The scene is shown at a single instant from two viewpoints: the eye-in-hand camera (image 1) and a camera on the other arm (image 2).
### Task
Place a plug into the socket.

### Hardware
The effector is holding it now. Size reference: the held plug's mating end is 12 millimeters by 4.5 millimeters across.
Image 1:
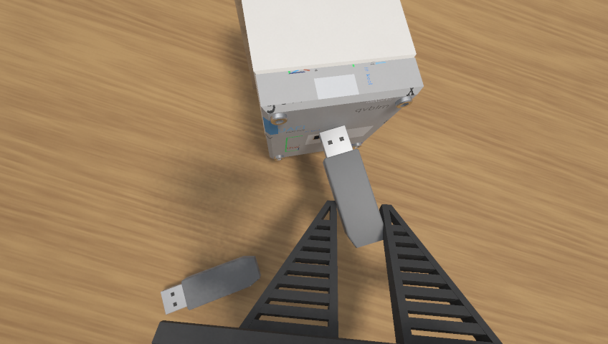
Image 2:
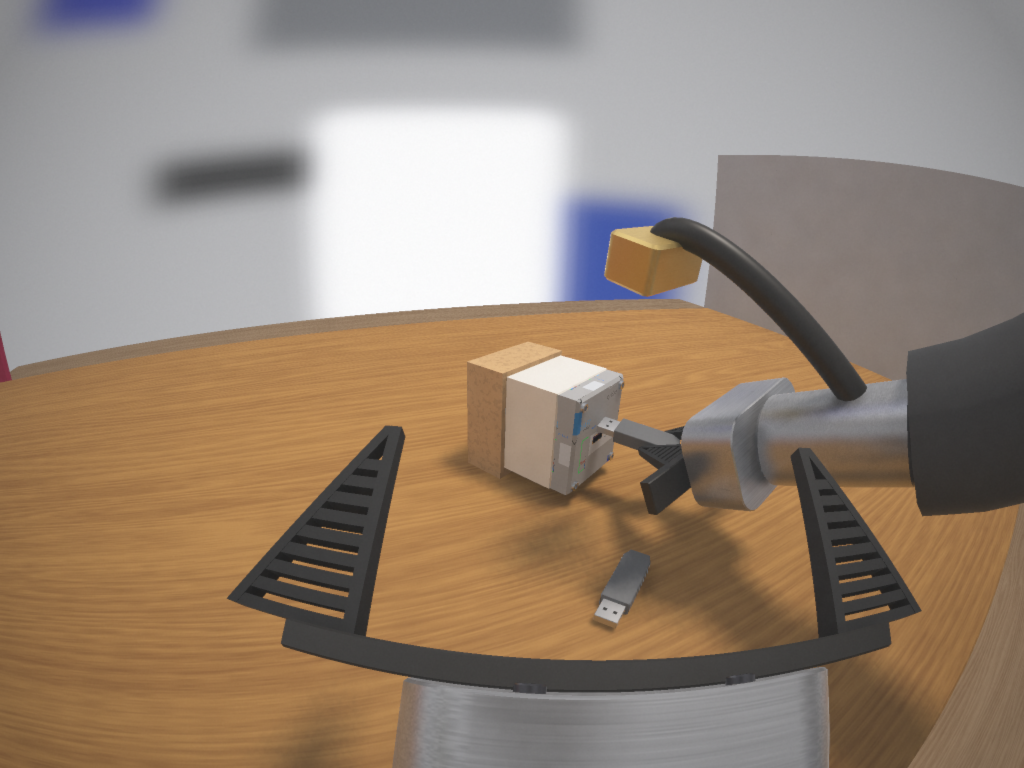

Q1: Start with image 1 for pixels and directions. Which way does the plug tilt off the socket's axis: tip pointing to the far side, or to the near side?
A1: Near side

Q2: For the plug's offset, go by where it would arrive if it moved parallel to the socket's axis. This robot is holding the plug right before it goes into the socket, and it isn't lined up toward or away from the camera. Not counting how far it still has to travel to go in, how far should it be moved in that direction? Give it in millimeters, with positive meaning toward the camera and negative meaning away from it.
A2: -9.5 mm

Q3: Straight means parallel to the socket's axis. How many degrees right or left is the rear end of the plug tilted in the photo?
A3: 5.3° right.

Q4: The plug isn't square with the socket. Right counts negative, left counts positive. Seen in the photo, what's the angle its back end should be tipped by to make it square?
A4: 5.3°

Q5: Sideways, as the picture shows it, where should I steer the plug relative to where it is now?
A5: Further left

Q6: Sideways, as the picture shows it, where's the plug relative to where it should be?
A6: Too far right

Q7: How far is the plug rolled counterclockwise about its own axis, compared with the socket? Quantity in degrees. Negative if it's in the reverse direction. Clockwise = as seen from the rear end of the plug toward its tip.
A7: 8.4

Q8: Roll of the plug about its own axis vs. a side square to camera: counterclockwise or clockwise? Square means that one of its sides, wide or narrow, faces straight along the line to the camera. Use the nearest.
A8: Clockwise
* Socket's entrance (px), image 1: (326, 135)
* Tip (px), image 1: (331, 130)
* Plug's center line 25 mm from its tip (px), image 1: (348, 183)
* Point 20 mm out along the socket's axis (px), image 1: (334, 175)
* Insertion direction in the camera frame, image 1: [-0.19, -0.97, 0.17]
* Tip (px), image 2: (600, 423)
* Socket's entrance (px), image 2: (597, 437)
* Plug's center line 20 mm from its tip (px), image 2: (629, 433)
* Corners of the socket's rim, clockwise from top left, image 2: (593, 437), (602, 430), (601, 437), (592, 444)
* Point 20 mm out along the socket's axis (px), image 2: (624, 447)
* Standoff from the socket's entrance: 0.9 mm
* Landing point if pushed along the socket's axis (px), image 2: (599, 423)
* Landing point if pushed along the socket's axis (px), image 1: (331, 128)

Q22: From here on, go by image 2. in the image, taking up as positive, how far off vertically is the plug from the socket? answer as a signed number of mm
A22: +8.7 mm

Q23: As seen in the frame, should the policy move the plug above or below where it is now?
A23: Below
